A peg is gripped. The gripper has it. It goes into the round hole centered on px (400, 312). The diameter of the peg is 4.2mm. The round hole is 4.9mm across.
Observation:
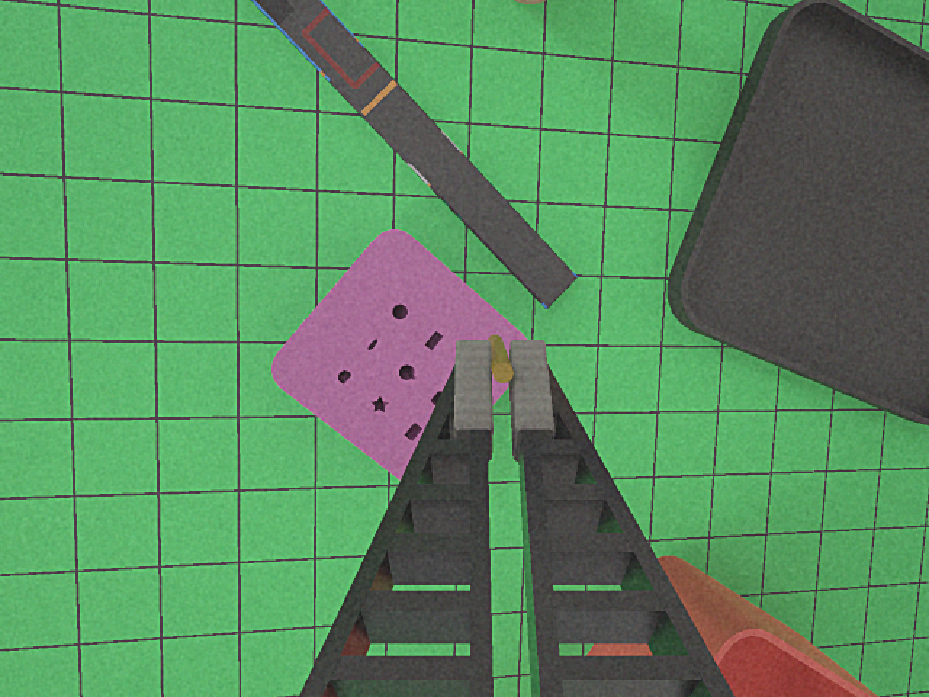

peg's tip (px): (495, 342)
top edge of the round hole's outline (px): (400, 304)
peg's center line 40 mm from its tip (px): (502, 369)
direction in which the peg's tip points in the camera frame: [0.00, -0.14, 0.99]
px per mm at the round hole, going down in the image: 3.1
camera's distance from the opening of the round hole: 21.0 cm
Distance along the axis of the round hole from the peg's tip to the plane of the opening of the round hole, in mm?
Can't tell exactly when looking along the axis: probably 26 to 48 mm. A look from the side would settle it.
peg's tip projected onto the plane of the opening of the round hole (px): (467, 329)
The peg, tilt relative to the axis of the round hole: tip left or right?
right
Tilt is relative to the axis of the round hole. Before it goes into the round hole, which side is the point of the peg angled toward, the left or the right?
It's angled toward the right.
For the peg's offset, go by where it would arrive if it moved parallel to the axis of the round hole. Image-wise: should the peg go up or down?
Up
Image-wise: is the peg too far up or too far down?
Too far down
